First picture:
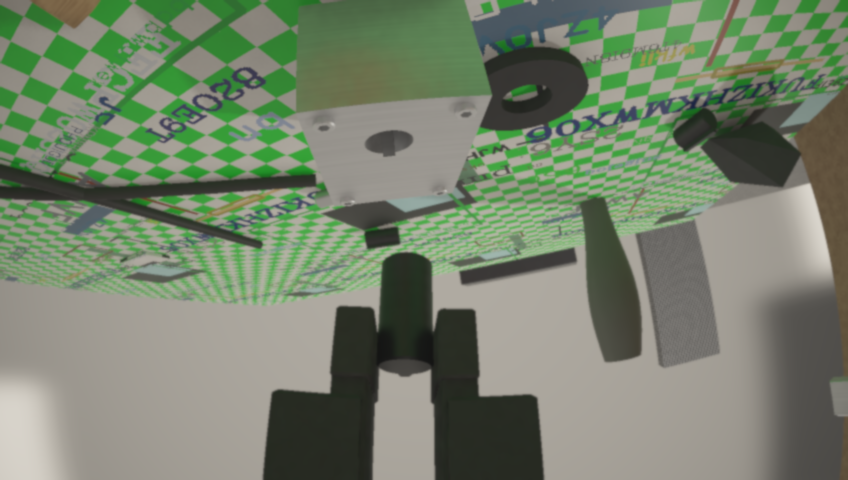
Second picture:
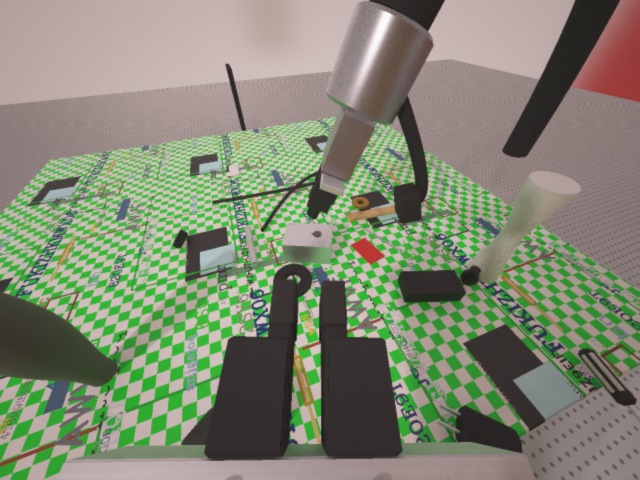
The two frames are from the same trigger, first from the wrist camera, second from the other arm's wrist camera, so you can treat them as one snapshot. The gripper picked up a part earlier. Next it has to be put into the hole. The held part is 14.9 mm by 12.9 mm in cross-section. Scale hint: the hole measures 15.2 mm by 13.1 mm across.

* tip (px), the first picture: x=407, y=264
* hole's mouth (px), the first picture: x=389, y=142
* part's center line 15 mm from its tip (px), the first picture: x=405, y=318
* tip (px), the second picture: x=312, y=216
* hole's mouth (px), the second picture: x=317, y=234
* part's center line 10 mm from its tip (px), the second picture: x=315, y=210
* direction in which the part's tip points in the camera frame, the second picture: [-0.36, 0.73, 0.58]
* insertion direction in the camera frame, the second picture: [0.02, 0.69, 0.72]
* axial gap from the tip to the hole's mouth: 32 mm
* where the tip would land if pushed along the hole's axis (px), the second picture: x=313, y=234
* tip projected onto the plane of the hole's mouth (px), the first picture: x=392, y=151

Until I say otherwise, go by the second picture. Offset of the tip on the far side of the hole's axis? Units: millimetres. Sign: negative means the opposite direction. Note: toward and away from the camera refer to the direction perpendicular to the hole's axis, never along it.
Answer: 0

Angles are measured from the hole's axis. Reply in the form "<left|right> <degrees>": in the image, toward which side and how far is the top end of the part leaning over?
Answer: right 22

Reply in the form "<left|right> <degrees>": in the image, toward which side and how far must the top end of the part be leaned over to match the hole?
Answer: left 22

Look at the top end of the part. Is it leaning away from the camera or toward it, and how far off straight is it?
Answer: Away from the camera, 7 degrees

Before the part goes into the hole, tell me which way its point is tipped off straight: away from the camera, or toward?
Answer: Toward

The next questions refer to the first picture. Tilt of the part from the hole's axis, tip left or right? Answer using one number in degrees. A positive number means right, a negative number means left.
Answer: 8

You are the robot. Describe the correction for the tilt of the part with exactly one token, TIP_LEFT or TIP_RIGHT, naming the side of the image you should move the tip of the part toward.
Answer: TIP_LEFT
